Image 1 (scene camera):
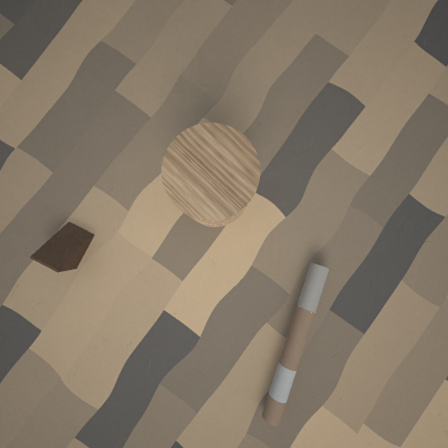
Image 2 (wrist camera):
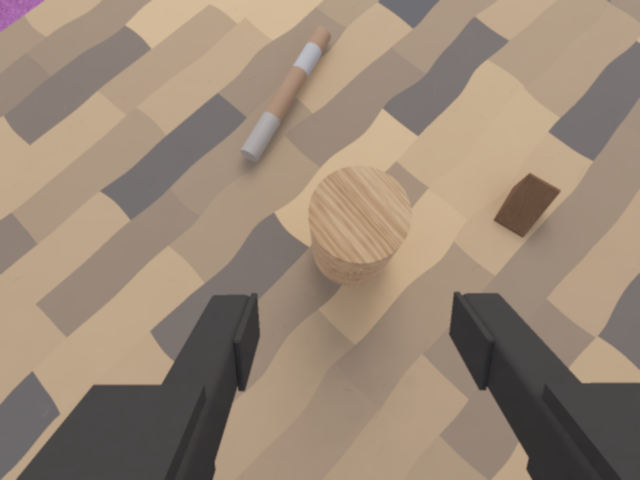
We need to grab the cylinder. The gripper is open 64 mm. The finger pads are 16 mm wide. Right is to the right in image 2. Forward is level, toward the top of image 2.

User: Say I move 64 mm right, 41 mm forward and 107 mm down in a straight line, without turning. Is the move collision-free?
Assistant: No
